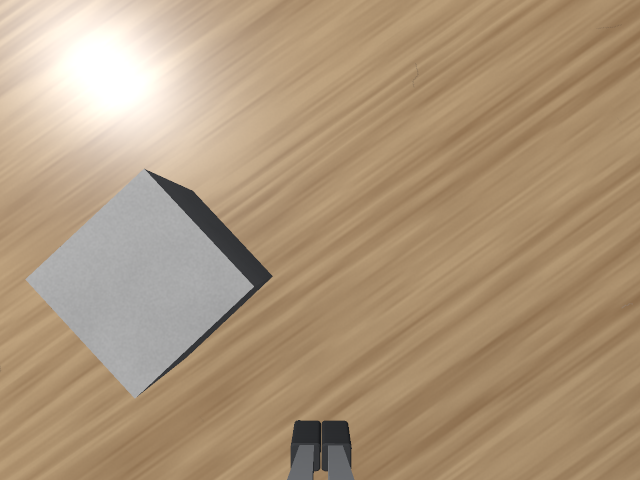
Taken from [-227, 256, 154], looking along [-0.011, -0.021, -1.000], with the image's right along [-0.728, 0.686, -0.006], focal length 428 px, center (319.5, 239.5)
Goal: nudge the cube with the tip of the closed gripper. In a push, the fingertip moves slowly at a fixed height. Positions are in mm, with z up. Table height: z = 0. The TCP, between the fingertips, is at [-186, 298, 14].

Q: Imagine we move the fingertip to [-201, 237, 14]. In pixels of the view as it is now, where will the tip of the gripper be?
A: [223, 263]

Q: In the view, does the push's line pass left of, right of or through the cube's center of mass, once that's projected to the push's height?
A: Right of it

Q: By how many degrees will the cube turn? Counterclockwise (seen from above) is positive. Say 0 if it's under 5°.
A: 28
